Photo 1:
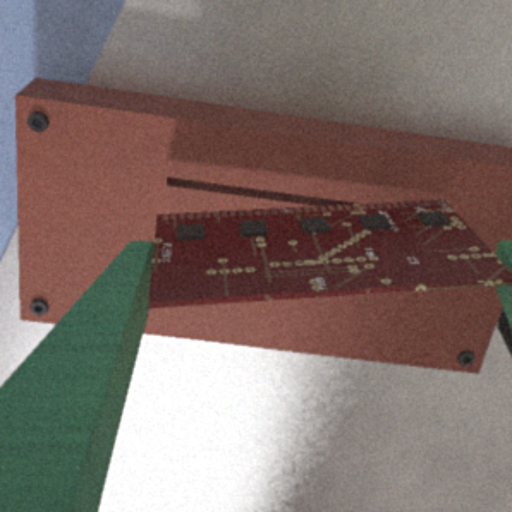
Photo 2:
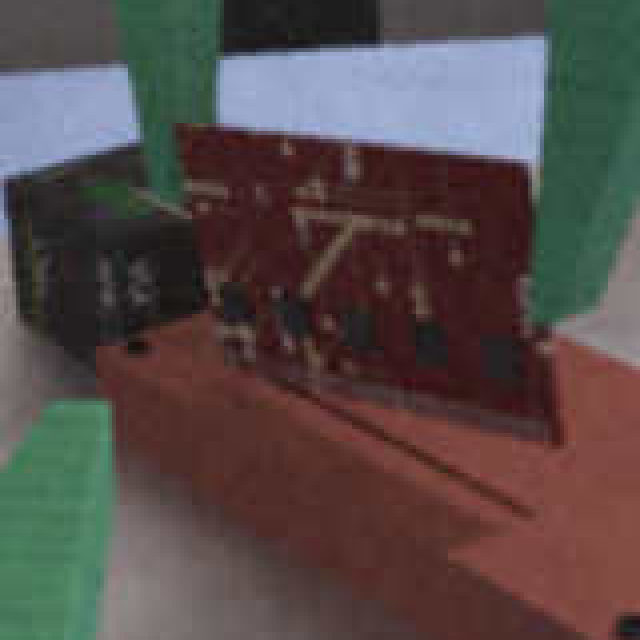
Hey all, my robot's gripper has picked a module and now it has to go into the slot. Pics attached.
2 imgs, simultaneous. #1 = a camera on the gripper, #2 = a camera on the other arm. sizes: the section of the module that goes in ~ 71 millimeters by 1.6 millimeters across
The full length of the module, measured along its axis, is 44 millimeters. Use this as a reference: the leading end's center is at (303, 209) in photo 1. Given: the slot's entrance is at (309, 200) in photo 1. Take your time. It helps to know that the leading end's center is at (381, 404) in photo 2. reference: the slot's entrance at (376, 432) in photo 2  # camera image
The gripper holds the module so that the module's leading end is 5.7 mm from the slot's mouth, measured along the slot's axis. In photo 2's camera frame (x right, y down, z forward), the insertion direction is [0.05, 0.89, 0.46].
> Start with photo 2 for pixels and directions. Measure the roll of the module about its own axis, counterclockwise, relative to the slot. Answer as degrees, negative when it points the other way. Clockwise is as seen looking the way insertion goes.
9
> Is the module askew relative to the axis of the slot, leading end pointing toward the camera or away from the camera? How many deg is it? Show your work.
If it were straight, the module would be seen about 63° from end-on
It's seen about 65° from end-on
Its back end leans 65 - 63 = 2° away from the camera, so its leading end points toward the camera
So: Toward, 2°
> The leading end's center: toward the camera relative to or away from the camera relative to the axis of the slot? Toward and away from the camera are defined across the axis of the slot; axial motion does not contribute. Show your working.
Photo 2: leading end at (381, 404), slot at (376, 432)
Photo 1: leading end at (303, 209), slot at (309, 200)
Let g be the gap along the axis, d the offset away from photo 2's camera, and s the offset to the right in photo 2
s ≈ 1.0 mm
In photo 2 it looks 4.4 mm out along the axis: 0.88 g + 0.47 d = 4.4
In photo 1 it looks -1.6 mm across the axis (right is positive): 0.58 d - 0.81 s = -1.6
Solving: g = 5.7 mm, d = -1.4 mm
So: Toward
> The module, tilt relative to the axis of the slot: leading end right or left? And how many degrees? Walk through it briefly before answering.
Leading end at (381, 404)
30 mm back along its center line: (350, 227)
If it were straight, that would be at (375, 226)
The difference has a component of 24.4 px left
At about 6.66 px/mm, that's 24.4 / 6.66 = 3.7 mm
Its back end leans asin(3.7 / 30) = 7° that way, so its leading end points right
So: Right, 7°
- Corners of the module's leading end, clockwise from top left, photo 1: (163, 213), (438, 199), (437, 205), (163, 219)
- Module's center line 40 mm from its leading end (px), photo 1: (334, 283)
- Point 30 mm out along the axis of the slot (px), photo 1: (315, 257)
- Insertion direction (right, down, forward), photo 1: [-0.02, -0.47, 0.88]
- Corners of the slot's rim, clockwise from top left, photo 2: (240, 364), (251, 360), (535, 511), (523, 517)
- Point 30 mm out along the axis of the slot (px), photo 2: (369, 258)
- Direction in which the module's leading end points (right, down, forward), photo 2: [0.17, 0.89, 0.43]
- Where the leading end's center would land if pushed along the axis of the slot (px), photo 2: (382, 435)
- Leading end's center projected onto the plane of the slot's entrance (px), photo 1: (302, 200)
